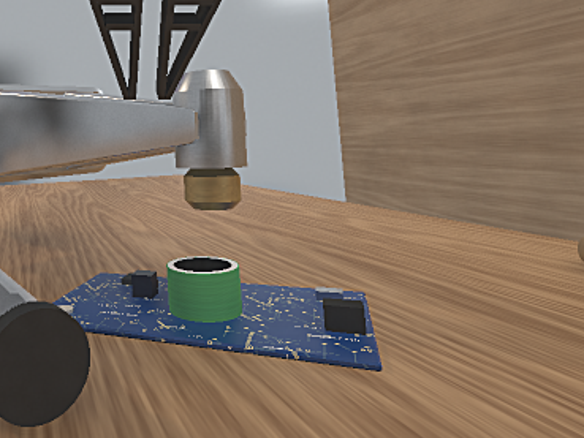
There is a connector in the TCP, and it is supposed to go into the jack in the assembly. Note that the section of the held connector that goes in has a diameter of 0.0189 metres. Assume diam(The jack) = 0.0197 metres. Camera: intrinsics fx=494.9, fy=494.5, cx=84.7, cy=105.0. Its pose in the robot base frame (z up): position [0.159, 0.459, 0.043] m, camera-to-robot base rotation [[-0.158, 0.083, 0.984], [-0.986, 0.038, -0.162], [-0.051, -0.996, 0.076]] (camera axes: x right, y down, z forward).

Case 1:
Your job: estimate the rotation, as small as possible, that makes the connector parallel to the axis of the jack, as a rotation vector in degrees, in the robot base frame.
[-2, -1, 0]

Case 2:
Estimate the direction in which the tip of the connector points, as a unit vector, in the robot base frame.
[-0.01, 0.03, -1.00]

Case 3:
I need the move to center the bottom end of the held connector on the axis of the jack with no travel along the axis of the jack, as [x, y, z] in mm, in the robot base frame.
[2.9, 4.1, 0.0]

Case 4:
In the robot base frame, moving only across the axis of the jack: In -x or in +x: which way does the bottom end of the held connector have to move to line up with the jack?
+x

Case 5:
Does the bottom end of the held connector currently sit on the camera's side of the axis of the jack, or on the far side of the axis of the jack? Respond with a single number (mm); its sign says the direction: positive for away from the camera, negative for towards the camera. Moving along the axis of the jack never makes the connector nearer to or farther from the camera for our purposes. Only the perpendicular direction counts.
-1.1

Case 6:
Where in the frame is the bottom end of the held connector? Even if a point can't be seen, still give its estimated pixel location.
(213, 208)

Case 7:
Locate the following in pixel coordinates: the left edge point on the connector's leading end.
(193, 208)

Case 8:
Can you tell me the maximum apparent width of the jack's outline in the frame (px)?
58 px

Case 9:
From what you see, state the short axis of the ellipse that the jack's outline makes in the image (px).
14 px

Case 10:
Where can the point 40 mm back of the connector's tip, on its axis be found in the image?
(207, 92)

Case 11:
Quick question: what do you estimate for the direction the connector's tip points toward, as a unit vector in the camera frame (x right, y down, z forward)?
[0.03, 1.00, -0.09]

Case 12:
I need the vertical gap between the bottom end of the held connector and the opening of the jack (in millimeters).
19.3 mm

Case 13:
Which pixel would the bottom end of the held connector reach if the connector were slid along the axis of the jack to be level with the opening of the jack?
(217, 265)

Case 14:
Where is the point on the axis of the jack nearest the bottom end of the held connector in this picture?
(198, 208)
